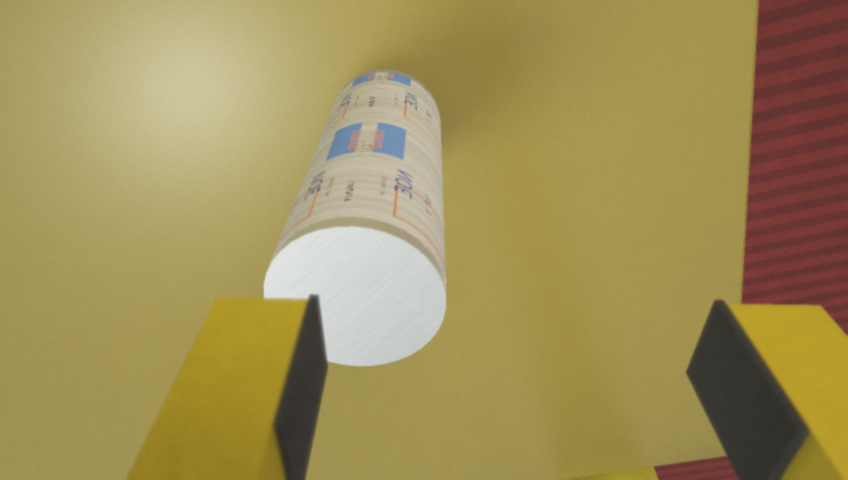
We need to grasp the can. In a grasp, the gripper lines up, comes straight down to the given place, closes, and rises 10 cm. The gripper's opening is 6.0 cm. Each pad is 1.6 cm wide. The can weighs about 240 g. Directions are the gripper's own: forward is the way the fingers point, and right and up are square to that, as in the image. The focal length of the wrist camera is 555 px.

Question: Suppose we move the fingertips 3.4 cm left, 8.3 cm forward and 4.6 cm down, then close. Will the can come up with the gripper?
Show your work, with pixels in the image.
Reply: Open fingertips: (273, 256) and (454, 259)
Their height above the table: 10.9 cm
Way in: clear.
The fingers overlap it by 2.5 cm from their tips.
Width at the pads: 5.2 cm
Once gripped, the pads press on it head-on.
Weight: about 240 g
Center of mass: (374, 190), 0.2 cm horizontally from the middle of where it's gripped
The pads can hold that.
Answer: Yes
